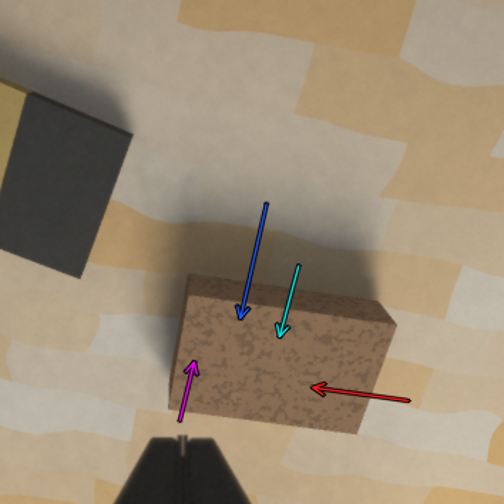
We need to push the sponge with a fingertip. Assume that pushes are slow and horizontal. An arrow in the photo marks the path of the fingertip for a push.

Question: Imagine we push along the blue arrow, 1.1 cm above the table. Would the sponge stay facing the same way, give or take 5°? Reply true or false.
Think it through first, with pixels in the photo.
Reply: The push goes from [266, 203] to [240, 318].
In the photo, it goes mostly down.
The center of mass is at [273, 355].
The push's line passes left of the center of mass.
Pushing down, left of the center of mass, turns it counterclockwise.
Answer: false
